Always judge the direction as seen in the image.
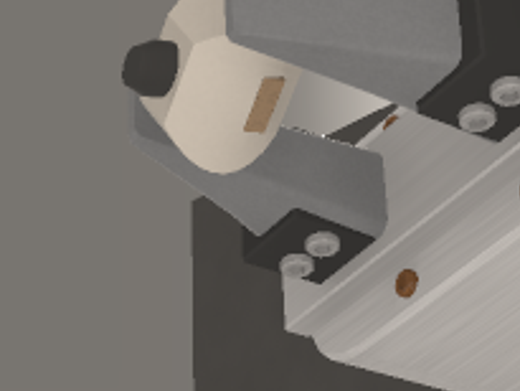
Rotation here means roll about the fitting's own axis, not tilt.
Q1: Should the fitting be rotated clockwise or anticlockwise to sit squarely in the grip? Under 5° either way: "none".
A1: clockwise
